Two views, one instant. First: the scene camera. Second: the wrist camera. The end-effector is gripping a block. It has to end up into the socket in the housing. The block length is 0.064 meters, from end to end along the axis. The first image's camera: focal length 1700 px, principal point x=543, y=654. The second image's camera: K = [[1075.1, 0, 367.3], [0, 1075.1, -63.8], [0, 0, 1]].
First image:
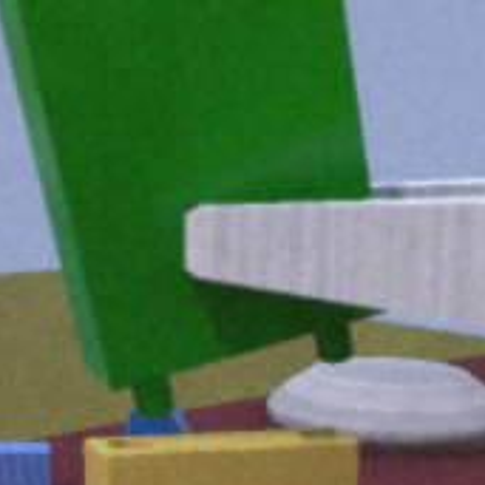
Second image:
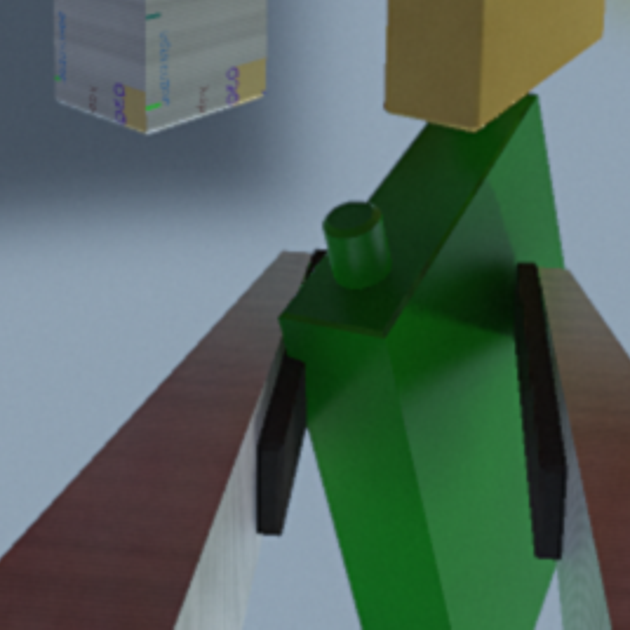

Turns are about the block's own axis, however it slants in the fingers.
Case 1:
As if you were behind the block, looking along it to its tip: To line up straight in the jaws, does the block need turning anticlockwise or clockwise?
clockwise
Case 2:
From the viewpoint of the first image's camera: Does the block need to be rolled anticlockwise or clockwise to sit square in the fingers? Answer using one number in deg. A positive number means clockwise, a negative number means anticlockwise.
+21.7
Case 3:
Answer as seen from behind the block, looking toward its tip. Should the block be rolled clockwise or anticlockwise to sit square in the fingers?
clockwise
